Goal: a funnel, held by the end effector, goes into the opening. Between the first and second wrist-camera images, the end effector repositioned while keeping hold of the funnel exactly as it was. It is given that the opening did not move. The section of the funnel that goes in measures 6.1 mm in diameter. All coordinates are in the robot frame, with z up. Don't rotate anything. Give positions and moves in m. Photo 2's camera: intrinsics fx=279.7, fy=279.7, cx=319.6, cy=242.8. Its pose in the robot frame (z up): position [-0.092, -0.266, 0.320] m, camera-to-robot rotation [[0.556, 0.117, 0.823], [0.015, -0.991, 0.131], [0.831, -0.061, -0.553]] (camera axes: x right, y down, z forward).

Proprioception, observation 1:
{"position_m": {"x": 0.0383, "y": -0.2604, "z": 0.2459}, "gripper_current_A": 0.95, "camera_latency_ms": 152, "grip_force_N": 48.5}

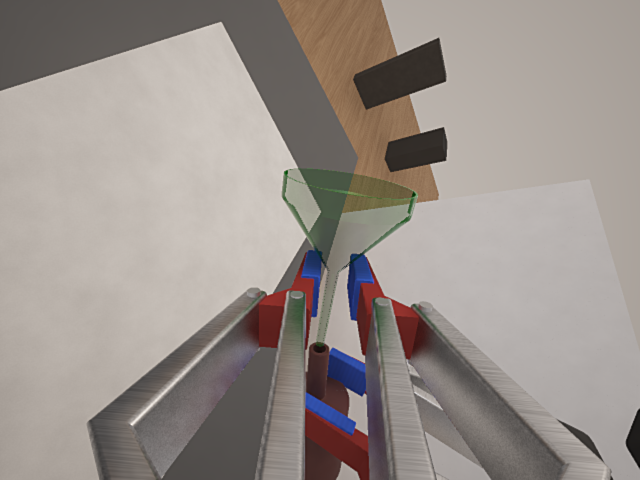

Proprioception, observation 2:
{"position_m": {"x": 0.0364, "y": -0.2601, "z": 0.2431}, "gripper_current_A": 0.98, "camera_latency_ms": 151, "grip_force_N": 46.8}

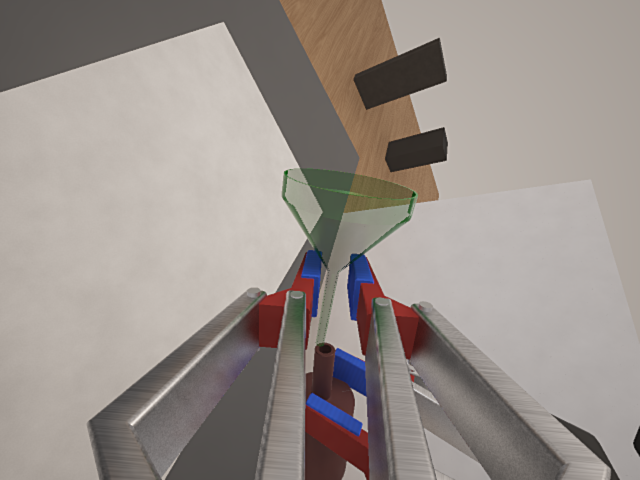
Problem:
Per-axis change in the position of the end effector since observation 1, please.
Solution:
{"x": -0.0019, "y": 0.0003, "z": -0.0028}

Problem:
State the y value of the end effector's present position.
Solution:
-0.2601 m
